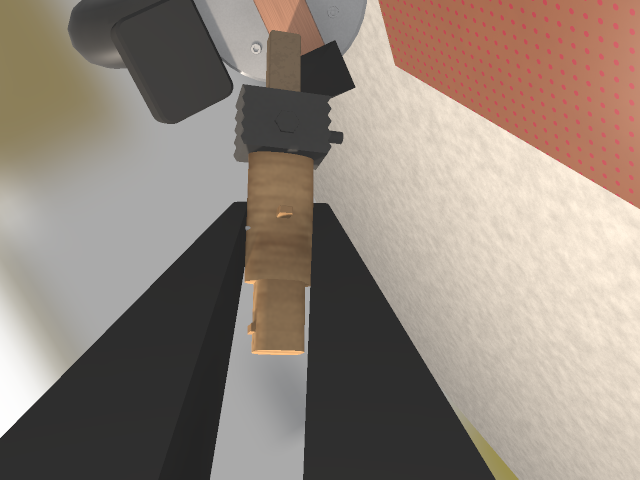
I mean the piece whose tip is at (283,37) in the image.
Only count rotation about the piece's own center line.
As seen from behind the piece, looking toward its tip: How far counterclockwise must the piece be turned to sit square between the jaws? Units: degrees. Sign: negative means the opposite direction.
+15

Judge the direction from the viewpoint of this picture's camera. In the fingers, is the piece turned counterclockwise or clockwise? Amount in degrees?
clockwise, 15°

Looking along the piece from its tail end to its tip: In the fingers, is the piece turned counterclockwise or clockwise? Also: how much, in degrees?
clockwise, 15°

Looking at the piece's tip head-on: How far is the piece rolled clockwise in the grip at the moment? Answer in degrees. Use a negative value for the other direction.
-15
